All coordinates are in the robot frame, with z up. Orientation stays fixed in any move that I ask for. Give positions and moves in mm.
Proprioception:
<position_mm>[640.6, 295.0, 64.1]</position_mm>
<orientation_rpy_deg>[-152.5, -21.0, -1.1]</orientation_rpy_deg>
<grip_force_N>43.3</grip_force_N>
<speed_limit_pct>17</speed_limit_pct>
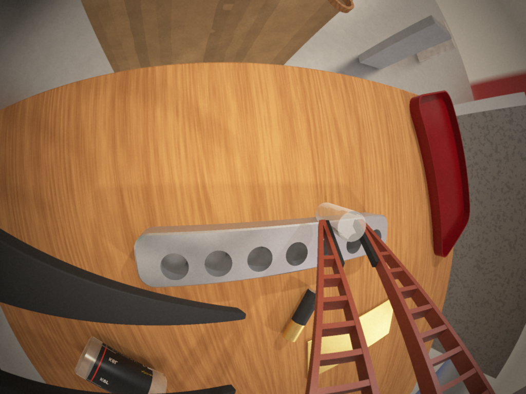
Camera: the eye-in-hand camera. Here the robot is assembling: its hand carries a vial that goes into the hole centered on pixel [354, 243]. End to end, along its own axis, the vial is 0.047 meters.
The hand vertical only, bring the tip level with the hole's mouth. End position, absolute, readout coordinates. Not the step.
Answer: [640.6, 295.0, 52.2]
